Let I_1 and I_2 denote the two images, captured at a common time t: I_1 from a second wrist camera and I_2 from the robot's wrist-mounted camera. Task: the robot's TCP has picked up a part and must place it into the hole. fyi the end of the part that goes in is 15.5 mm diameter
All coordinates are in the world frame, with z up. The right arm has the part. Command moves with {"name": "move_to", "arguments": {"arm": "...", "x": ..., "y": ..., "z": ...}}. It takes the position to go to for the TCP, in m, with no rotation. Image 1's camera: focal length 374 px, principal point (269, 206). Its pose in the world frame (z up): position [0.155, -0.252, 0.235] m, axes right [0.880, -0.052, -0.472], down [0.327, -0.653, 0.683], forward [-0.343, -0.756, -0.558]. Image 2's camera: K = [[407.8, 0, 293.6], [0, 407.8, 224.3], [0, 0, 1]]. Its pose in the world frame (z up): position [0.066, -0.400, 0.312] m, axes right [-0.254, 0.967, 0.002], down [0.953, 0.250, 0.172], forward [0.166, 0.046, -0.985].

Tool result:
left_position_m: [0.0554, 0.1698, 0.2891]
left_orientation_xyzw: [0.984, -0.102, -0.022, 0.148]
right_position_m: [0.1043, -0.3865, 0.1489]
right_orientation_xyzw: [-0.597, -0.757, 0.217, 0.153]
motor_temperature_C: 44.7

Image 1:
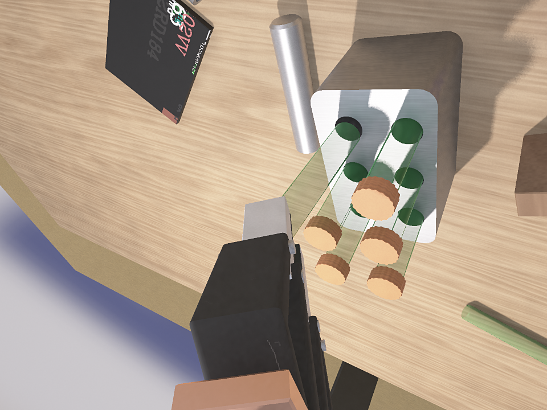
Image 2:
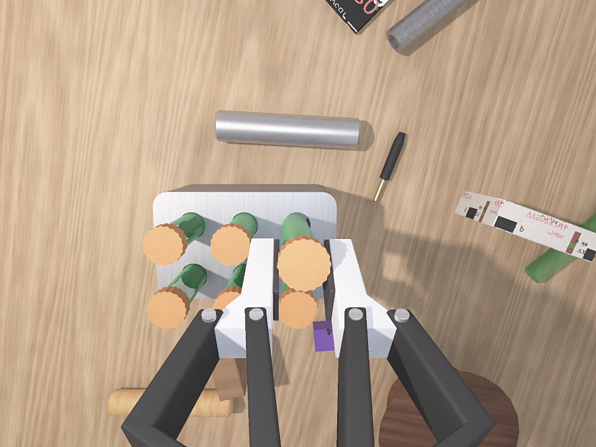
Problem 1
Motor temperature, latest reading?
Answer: 44.7 C

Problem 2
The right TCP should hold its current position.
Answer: {"name": "move_to", "arguments": {"arm": "right", "x": 0.1043, "y": -0.3865, "z": 0.1489}}
